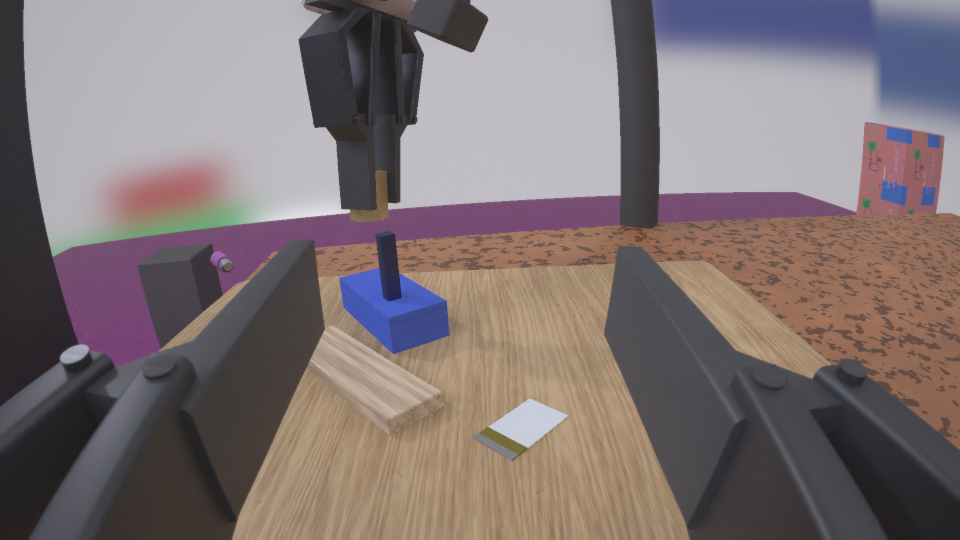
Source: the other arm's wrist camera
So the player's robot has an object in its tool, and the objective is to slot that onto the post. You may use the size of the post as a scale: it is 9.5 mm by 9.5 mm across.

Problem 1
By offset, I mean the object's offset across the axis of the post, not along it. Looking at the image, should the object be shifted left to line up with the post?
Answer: No
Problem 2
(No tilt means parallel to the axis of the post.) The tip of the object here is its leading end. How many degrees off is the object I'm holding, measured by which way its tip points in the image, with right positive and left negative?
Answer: -3°
